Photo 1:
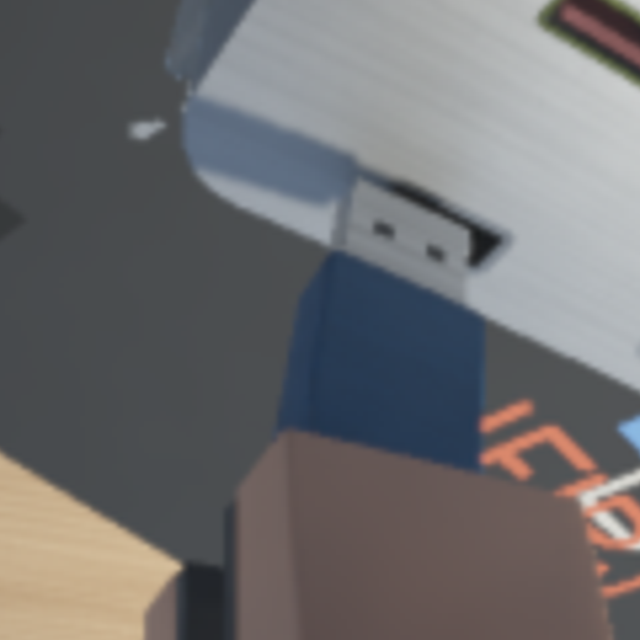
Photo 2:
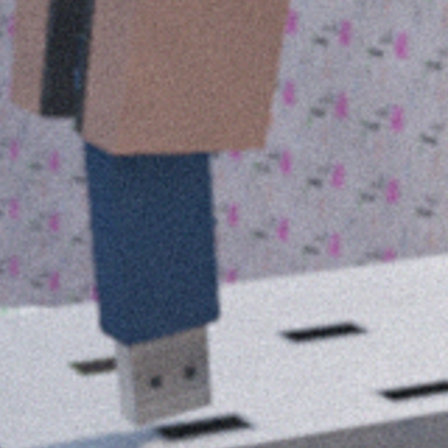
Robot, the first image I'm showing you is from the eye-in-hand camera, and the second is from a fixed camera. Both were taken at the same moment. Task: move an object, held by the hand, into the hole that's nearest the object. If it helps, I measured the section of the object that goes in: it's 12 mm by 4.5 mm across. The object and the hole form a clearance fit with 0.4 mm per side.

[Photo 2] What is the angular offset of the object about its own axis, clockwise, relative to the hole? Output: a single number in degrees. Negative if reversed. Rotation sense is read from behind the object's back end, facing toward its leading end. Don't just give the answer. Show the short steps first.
Across its leading end, its midline runs from (128, 423) to (205, 400)
Matched to the hole, that would run from (126, 422) to (207, 401)
So it's rolled about 5° counterclockwise
Final answer: -5
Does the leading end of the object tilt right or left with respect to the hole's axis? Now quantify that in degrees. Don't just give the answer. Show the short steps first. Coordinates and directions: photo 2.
Leading end at (167, 411)
30 mm back along its center line: (150, 196)
If it were straight, that would be at (171, 194)
The difference has a component of 20.8 px left
At about 7.81 px/mm, that's 20.8 / 7.81 = 2.7 mm
Its back end leans asin(2.7 / 30) = 5° that way, so its leading end points right
Final answer: Right, 5 degrees
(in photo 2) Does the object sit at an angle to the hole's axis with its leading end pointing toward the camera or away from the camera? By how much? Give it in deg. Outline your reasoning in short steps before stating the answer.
If it were straight, the object would be seen about 69° from end-on
It's seen about 67° from end-on
Its back end leans 69 - 67 = 2° toward the camera, so its leading end points away from the camera
Final answer: Away, 2 degrees
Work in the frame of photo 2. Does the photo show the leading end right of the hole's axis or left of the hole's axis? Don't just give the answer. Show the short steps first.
Leading end at (167, 411), hole at (202, 427)
Gap along the axis ≈ 2.6 mm
Pushed straight in, it lands at (166, 430)
Its miss has a component of 36.1 px left
Scale that way ≈ 7.46 px/mm
Offset = 36.1 / 7.46 = 4.8 mm
Final answer: Left
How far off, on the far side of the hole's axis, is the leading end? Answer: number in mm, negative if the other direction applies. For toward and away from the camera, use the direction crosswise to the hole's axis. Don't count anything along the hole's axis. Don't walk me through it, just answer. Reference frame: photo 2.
-1.1
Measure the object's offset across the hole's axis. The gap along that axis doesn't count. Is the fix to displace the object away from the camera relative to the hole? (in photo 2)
Yes
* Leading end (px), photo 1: (402, 218)
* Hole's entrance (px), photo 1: (437, 228)
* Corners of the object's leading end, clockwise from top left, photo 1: (356, 175), (470, 229), (446, 259), (334, 208)
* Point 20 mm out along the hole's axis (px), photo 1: (442, 386)
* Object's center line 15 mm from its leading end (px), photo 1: (390, 329)
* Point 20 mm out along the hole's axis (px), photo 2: (206, 286)
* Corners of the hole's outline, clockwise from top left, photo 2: (151, 428), (235, 414), (253, 427), (169, 441)
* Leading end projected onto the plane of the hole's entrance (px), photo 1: (402, 200)
